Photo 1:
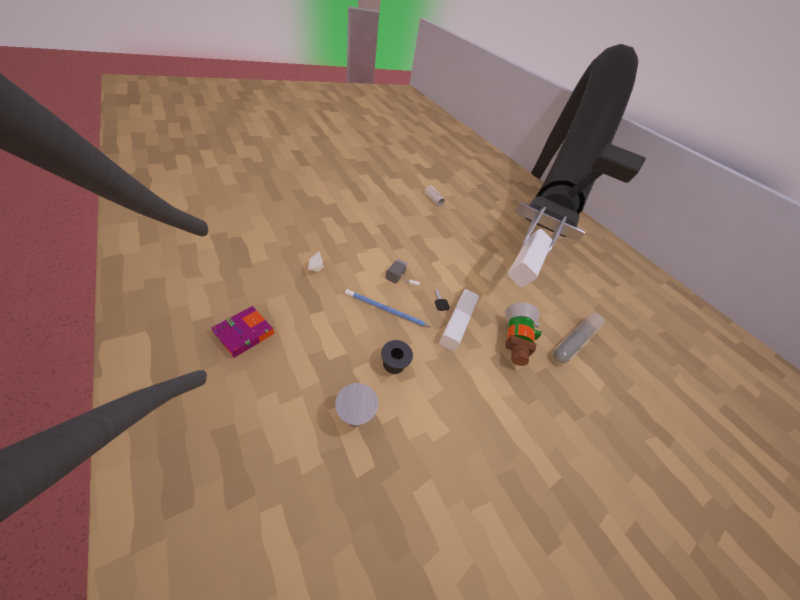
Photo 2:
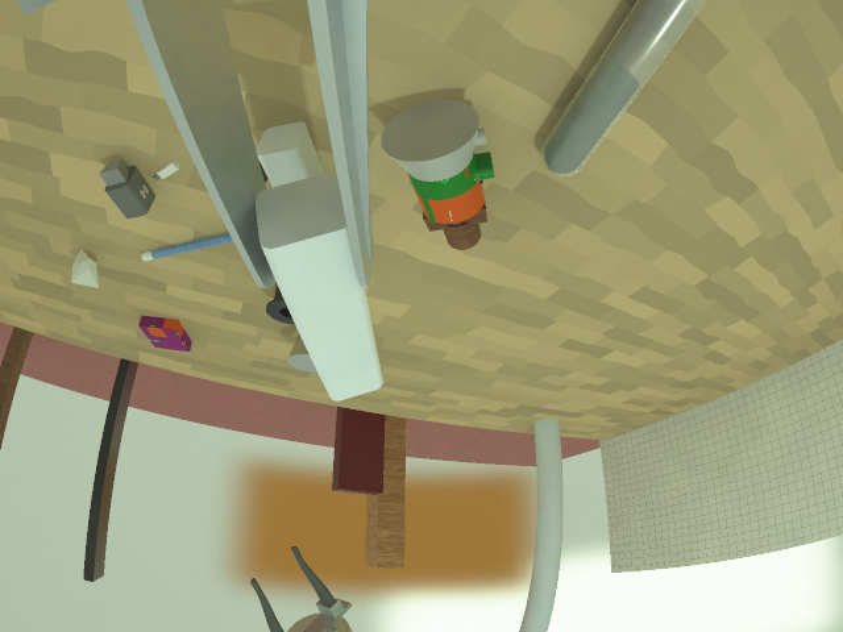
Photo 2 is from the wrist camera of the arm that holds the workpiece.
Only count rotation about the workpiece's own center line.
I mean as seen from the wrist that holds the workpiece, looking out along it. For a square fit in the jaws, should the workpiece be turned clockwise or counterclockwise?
clockwise
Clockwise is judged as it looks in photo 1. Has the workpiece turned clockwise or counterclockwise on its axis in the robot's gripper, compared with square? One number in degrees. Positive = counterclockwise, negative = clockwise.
-19
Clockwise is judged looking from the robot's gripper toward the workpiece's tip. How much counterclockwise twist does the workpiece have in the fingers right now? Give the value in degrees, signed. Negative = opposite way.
+19
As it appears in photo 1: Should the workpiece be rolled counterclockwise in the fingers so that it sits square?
yes
